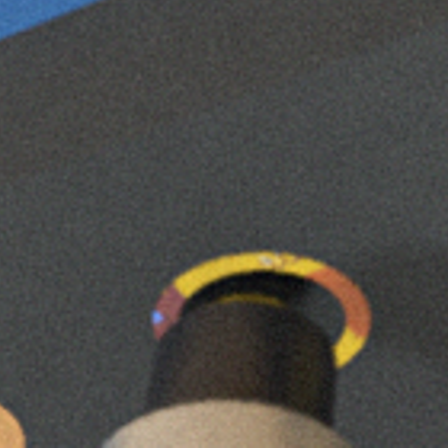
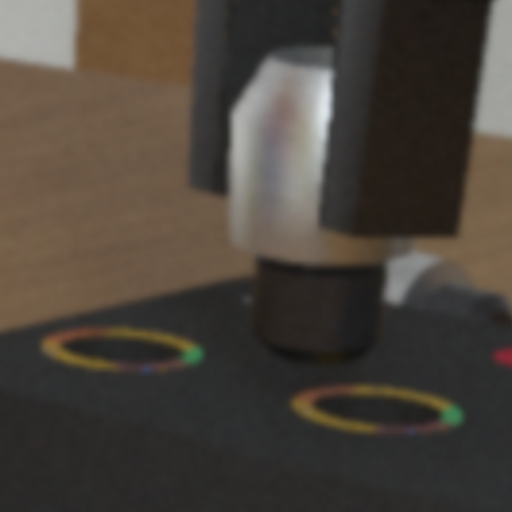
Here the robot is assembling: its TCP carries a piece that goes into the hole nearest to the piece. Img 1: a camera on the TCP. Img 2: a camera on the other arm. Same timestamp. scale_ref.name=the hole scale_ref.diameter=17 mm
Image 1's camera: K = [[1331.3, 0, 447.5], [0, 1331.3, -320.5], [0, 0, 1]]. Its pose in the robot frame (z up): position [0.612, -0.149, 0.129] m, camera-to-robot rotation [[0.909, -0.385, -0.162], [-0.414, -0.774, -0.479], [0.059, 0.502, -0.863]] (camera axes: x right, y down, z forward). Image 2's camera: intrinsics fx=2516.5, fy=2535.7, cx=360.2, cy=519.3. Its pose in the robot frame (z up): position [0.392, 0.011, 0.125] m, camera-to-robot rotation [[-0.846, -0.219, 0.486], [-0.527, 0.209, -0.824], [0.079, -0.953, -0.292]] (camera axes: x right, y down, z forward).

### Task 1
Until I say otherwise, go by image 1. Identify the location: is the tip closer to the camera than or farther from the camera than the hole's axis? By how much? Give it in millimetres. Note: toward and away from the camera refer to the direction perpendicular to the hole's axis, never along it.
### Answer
10 mm closer

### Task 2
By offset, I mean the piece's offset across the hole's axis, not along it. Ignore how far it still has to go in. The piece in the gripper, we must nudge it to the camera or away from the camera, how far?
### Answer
Away from the camera, 10 mm.
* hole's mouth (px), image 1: (262, 323)
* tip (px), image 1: (249, 337)
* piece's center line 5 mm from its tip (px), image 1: (242, 388)
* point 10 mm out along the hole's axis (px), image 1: (256, 420)
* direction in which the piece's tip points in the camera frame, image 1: [-0.02, -0.46, 0.89]
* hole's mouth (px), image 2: (377, 409)
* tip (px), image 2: (316, 351)
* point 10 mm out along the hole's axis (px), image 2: (384, 332)
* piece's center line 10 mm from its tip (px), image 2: (320, 272)
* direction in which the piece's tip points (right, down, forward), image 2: [-0.06, 0.94, 0.35]
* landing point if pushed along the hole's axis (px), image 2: (311, 415)
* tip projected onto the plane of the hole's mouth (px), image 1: (255, 258)

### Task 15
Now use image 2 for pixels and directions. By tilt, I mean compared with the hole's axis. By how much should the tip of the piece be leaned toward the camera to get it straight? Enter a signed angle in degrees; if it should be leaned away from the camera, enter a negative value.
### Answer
3.3°

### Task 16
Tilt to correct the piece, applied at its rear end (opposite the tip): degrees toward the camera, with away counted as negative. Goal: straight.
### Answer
-3.3°
